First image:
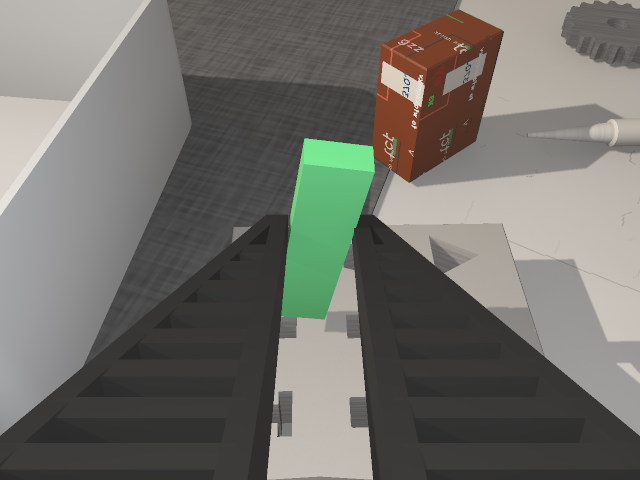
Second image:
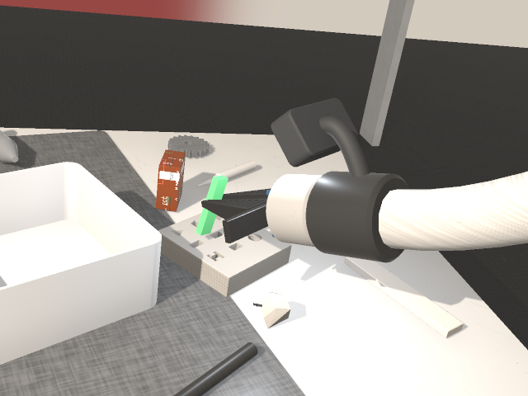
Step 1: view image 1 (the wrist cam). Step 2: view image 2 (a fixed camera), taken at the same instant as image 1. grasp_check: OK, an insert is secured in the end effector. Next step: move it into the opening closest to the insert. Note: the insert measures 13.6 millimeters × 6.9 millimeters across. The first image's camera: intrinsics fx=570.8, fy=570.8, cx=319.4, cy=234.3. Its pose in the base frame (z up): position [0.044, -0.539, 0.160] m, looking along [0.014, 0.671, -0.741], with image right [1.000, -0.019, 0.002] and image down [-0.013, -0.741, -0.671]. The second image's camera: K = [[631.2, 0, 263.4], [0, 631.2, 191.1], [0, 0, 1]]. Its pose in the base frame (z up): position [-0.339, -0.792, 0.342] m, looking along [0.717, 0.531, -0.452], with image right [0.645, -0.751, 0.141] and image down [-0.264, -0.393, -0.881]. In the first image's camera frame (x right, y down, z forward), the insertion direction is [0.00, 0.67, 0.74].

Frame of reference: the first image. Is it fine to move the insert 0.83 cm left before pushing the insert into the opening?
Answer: Not yet. Tilt the insert's tail end 8° left and 6° farther from the camera, pivoting on its tip. Then make that move, and push it straight in.
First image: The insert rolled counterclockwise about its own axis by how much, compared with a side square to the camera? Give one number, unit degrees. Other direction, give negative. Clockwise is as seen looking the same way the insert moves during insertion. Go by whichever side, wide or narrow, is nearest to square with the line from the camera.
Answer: +11
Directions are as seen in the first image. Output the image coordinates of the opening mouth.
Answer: (272, 327)
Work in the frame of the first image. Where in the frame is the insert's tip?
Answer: (300, 306)
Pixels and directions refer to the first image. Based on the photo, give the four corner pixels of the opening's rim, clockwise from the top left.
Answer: (248, 316), (296, 316), (296, 338), (246, 338)
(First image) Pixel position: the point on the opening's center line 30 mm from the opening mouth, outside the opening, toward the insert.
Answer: (264, 259)
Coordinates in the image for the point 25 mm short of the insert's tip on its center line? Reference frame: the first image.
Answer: (313, 254)
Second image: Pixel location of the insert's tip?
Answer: (203, 232)
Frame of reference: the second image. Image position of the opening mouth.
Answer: (196, 243)
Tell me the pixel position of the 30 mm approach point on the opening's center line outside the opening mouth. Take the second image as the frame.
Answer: (199, 216)
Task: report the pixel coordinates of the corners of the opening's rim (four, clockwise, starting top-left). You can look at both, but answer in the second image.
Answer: (188, 244), (198, 239), (204, 243), (193, 248)
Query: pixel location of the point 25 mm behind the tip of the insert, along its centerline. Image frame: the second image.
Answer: (210, 209)
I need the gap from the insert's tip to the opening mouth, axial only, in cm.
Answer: 0.94
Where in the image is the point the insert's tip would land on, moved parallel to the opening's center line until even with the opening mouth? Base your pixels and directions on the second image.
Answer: (202, 240)
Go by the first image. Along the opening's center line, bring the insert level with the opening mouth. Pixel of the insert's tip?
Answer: (301, 325)
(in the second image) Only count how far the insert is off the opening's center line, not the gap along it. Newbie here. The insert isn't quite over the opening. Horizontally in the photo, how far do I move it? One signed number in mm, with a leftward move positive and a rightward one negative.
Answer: +5.2 mm
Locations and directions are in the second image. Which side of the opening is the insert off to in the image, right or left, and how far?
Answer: Right, 5.2 mm
